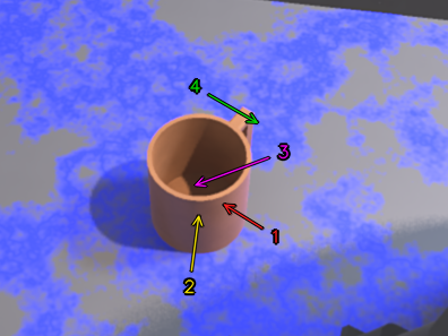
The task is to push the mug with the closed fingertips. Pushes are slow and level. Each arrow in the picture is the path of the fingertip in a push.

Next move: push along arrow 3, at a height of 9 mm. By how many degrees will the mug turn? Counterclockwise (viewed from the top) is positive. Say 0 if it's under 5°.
23
